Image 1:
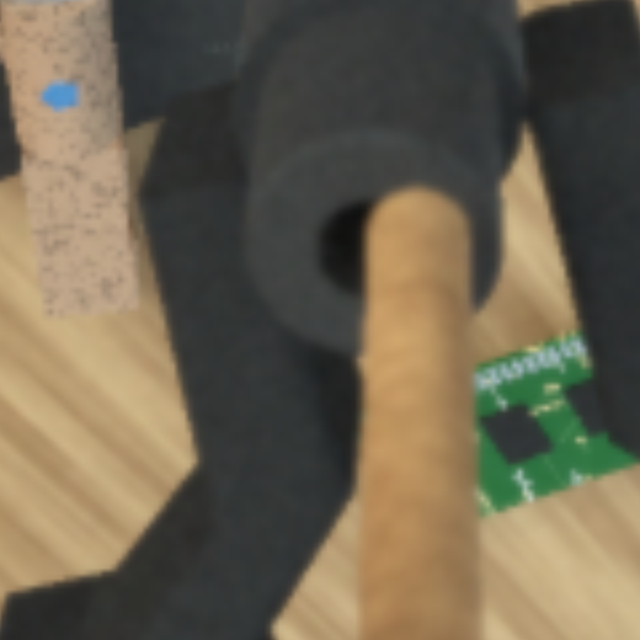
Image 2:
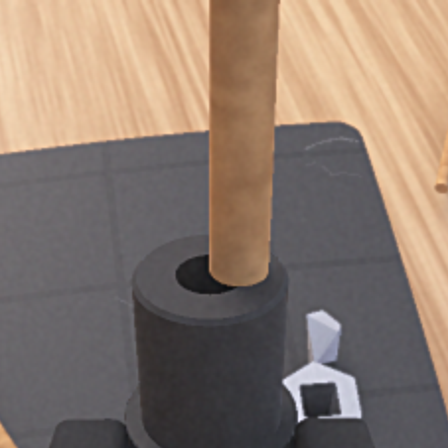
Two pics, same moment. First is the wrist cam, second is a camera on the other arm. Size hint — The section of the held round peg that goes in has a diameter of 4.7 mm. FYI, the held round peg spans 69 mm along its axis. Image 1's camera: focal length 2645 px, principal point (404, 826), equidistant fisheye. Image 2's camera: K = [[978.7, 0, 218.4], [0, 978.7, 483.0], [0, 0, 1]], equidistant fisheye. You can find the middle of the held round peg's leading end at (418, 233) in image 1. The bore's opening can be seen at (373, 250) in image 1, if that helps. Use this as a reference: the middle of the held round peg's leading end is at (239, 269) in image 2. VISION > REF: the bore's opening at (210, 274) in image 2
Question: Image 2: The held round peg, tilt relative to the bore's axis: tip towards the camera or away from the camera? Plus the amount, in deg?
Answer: 0°
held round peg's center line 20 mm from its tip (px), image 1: (419, 462)
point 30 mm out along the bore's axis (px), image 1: (361, 623)
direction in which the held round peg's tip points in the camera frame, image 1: [0.00, -0.66, 0.75]
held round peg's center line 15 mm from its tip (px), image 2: (242, 98)
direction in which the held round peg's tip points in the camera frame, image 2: [-0.01, 0.68, 0.73]
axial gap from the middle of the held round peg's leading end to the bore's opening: 0.0002 m
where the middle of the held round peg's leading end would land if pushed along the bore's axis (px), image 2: (238, 270)
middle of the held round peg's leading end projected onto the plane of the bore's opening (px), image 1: (418, 231)
